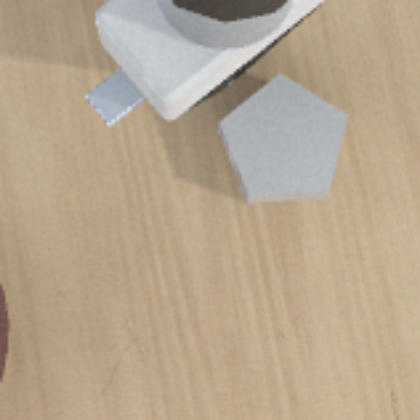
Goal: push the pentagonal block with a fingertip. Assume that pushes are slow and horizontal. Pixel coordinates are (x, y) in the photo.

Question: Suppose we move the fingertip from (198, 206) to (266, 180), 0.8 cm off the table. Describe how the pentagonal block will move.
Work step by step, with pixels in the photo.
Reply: In the photo, it goes mostly right.
The center of mass is at (283, 143).
The push's line passes below the center of mass.
Pushing right, below the center of mass, turns it counterclockwise.
Answer: It slides, and turns counterclockwise by about 20° (seen from above).
